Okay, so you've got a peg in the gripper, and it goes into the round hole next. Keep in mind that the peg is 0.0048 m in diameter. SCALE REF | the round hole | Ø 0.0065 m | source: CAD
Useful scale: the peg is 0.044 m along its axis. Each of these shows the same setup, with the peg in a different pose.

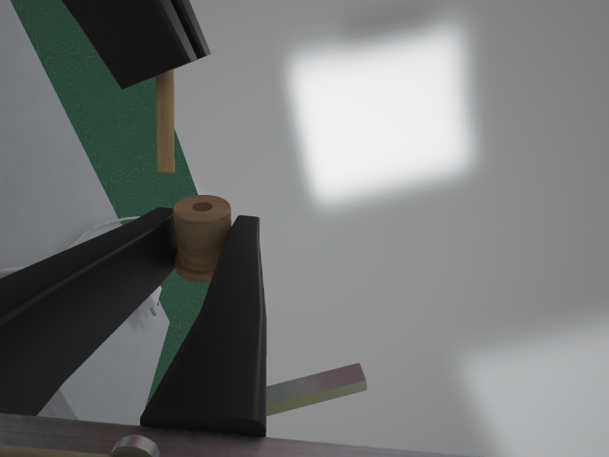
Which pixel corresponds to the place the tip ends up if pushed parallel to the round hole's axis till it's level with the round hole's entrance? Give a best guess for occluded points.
(170, 206)
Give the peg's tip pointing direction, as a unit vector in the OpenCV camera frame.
[-0.08, 0.97, 0.23]

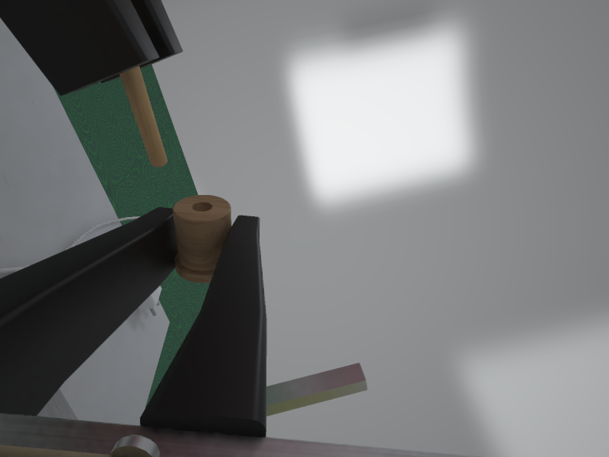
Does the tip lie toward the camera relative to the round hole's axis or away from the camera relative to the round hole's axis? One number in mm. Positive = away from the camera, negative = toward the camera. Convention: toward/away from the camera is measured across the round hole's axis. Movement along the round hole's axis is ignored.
4
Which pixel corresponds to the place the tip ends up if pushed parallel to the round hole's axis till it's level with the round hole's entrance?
(165, 203)
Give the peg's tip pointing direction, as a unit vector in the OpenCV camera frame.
[-0.09, 0.61, 0.79]

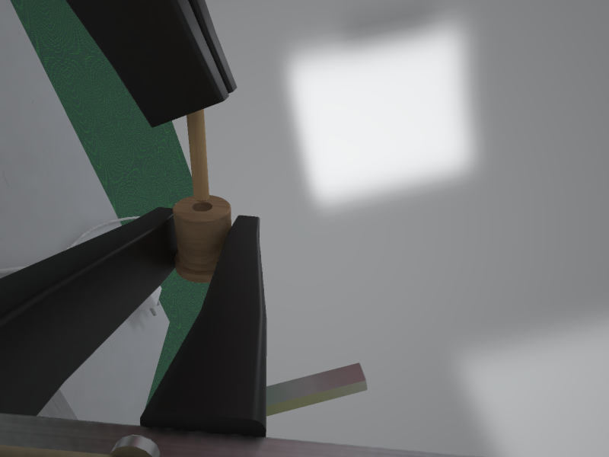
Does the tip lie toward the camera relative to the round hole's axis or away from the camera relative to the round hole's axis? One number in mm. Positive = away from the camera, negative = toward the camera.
0
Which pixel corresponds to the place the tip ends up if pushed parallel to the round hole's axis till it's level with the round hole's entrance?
(202, 206)
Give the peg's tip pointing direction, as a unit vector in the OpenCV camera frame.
[-0.09, 0.85, 0.52]

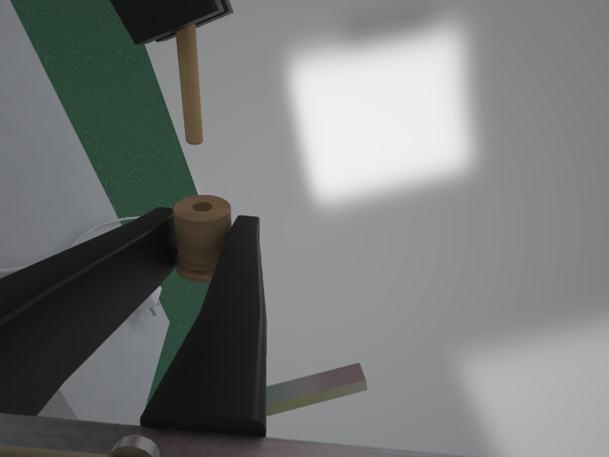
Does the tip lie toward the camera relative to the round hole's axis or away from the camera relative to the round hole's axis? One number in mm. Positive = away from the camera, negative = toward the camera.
-1
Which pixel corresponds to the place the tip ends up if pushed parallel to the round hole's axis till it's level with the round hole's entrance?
(199, 208)
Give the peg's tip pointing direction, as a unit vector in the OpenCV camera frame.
[-0.09, 0.85, 0.52]

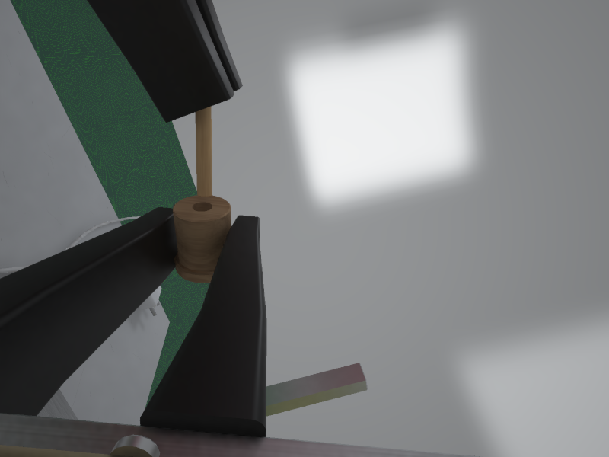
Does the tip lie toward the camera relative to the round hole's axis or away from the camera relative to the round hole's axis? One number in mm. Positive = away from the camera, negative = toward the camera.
3
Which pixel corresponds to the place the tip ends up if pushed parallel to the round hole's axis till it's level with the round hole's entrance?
(205, 202)
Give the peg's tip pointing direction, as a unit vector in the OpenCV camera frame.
[-0.06, 0.96, 0.27]

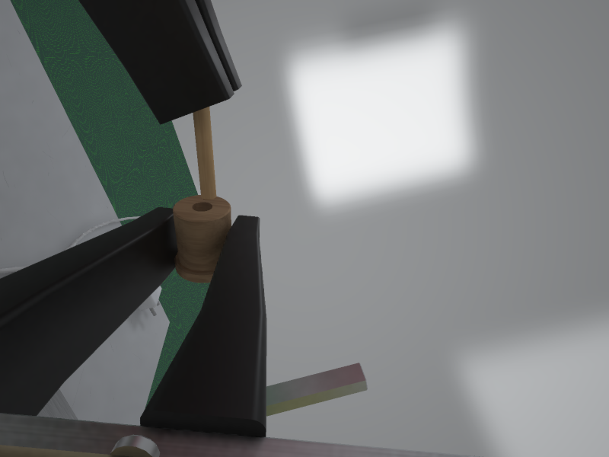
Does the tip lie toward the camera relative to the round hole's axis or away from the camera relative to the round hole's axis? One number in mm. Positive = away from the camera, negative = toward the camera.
0
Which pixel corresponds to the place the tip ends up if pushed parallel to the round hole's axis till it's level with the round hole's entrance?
(209, 205)
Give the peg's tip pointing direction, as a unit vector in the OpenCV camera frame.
[-0.04, 0.90, 0.44]

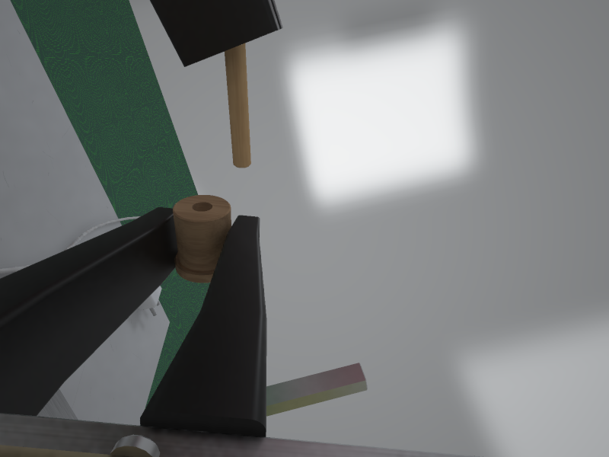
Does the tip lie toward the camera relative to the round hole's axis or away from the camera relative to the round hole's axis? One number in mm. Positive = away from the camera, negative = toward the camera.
-13
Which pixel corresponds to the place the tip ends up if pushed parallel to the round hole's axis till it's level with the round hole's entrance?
(242, 226)
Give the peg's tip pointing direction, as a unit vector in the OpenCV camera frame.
[-0.04, 0.84, 0.55]

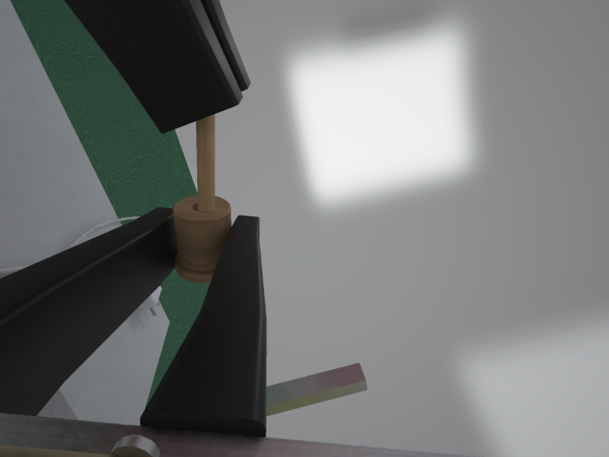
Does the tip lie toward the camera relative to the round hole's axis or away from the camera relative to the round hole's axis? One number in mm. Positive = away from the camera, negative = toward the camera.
-11
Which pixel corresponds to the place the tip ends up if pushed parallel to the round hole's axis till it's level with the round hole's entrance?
(207, 223)
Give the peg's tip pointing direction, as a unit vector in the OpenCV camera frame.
[-0.11, 0.90, 0.43]
